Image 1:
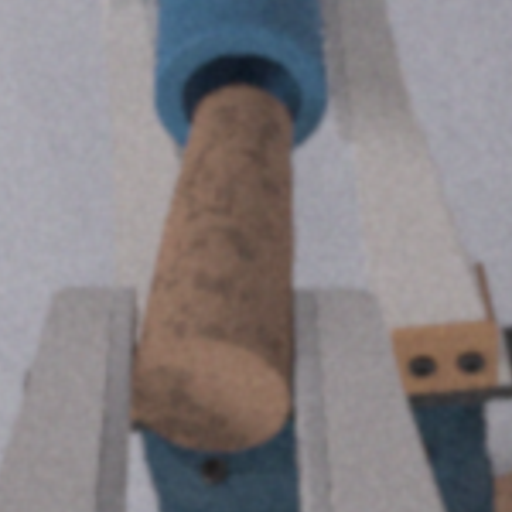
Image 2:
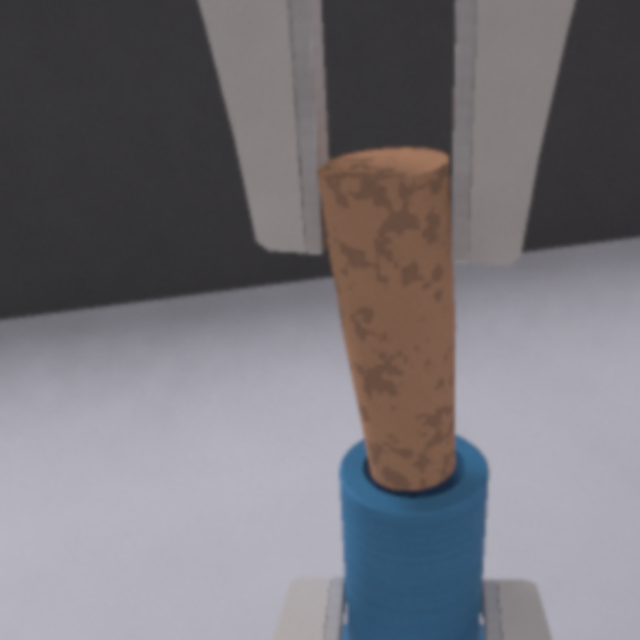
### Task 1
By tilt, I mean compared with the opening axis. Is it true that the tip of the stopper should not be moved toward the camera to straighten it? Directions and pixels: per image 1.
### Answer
No

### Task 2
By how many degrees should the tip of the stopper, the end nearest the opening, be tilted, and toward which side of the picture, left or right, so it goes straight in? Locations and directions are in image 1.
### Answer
5° to the left

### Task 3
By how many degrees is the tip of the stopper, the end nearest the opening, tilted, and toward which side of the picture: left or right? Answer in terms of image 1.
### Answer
5° to the right

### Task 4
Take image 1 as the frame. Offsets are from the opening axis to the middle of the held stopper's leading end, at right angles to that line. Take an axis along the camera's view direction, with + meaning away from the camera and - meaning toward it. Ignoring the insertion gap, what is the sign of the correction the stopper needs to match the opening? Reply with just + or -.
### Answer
-

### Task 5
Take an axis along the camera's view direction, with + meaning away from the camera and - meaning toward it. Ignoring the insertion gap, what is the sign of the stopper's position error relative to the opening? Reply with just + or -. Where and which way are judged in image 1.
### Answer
+
